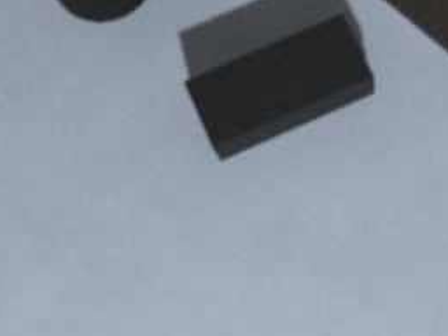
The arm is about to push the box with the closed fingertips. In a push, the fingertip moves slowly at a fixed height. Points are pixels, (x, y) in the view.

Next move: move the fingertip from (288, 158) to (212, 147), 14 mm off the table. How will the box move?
It slides, and turns clockwise by about 20° (seen from above).
